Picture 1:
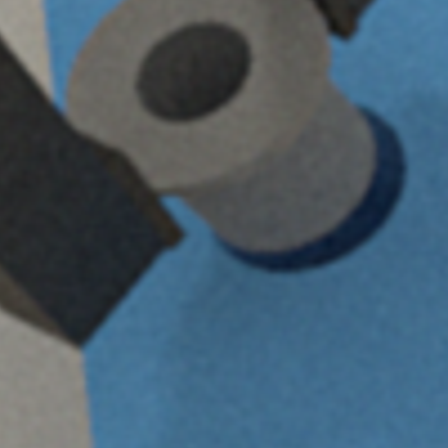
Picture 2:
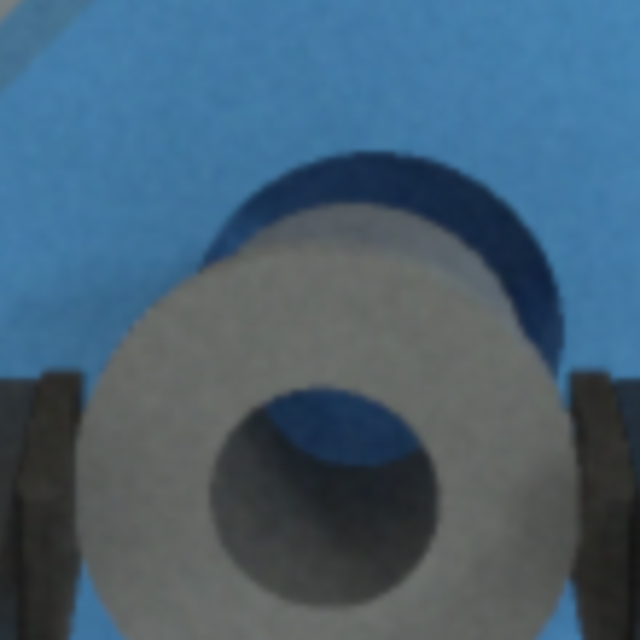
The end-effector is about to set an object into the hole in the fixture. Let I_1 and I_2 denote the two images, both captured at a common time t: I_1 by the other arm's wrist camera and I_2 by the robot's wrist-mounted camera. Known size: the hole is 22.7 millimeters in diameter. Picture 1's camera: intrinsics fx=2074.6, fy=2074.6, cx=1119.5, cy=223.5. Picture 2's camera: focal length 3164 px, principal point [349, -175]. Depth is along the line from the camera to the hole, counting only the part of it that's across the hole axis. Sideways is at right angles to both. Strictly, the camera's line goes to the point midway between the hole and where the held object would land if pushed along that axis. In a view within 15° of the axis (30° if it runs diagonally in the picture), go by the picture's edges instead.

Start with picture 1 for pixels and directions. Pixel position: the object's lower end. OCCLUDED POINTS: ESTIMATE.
[286, 170]

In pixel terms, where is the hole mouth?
[306, 184]

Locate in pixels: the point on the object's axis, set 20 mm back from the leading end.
[198, 77]

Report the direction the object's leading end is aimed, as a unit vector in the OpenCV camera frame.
[0.09, 0.45, 0.89]

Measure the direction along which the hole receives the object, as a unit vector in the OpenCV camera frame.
[0.04, 0.49, 0.87]

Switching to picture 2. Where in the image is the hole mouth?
[375, 331]

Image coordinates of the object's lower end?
[356, 367]

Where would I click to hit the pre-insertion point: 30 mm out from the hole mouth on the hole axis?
[364, 537]

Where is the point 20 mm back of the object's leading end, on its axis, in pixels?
[326, 491]

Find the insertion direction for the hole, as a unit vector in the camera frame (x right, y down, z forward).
[0.03, -0.19, 0.98]

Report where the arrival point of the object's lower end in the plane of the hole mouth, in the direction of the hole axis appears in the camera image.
[358, 338]

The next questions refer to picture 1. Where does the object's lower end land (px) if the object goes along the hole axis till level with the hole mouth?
[303, 192]

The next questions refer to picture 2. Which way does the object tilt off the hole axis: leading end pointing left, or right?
right

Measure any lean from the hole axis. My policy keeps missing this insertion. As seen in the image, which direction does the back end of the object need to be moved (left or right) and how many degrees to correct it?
Right, 3 degrees

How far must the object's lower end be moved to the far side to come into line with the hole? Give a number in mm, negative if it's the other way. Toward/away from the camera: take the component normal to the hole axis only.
-0.5

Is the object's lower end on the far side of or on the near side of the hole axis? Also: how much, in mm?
far side, 0.5 mm

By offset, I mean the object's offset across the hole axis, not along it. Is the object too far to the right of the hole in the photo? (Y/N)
N

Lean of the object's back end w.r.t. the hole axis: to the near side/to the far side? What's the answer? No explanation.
near side

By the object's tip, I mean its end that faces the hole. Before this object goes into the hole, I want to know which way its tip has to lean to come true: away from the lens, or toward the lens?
Toward the lens
